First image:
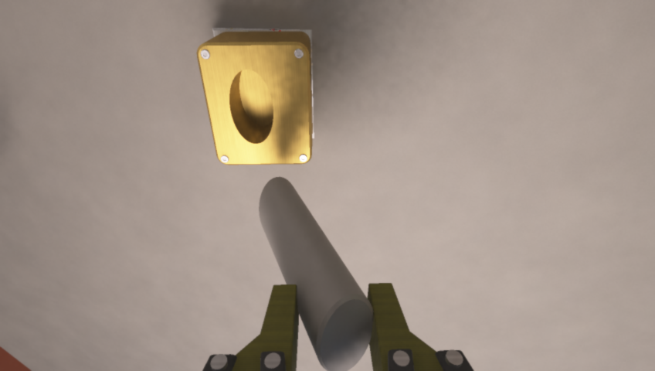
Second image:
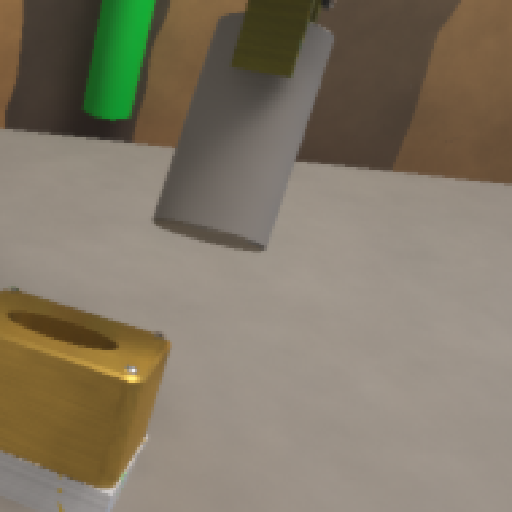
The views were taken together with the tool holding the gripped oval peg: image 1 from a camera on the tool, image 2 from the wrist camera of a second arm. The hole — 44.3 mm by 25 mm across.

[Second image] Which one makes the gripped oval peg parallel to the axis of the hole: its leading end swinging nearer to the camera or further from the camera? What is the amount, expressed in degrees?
22 degrees further
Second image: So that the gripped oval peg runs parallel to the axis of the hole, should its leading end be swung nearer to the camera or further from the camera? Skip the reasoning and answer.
further
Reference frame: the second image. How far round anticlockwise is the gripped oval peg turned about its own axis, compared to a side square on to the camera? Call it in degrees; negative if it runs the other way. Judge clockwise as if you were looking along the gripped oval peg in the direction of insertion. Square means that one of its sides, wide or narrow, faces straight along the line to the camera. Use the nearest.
-6
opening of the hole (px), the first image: (251, 108)
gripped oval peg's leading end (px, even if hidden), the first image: (278, 209)
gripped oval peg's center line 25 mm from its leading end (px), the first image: (293, 238)
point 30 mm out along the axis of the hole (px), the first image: (241, 128)
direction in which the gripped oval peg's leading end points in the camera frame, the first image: [-0.39, -0.48, 0.79]
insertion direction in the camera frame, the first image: [-0.02, -0.53, 0.84]
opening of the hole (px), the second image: (61, 329)
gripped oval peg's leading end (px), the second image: (206, 236)
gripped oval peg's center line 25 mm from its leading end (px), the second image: (228, 171)
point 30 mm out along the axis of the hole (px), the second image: (79, 254)
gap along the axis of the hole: 45 mm
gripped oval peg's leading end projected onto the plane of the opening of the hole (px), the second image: (172, 351)
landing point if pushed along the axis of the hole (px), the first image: (285, 168)
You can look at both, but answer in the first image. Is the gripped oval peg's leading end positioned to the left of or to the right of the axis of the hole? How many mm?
30 mm right
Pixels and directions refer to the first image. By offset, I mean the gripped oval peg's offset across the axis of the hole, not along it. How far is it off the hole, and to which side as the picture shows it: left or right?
30 mm to the right
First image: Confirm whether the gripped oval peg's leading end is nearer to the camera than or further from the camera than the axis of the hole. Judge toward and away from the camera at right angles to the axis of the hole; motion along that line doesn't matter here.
further
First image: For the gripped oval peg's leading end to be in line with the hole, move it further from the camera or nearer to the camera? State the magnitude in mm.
31 mm nearer
